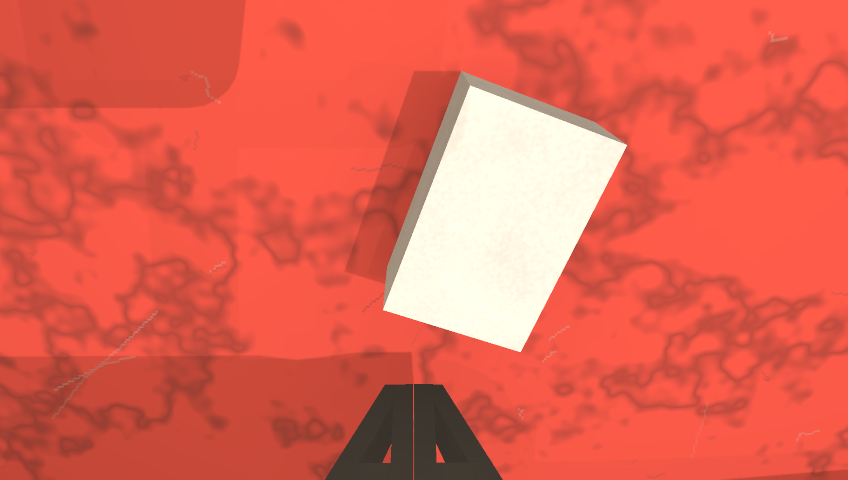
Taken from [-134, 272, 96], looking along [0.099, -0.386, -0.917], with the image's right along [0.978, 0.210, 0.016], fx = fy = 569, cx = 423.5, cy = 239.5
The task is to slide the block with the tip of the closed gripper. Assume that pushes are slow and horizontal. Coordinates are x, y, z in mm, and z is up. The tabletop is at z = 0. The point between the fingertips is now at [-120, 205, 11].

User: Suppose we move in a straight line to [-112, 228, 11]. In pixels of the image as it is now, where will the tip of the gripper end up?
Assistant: [488, 297]

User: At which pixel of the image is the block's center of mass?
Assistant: [491, 213]

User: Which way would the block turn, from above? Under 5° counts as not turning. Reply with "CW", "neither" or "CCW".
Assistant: CCW
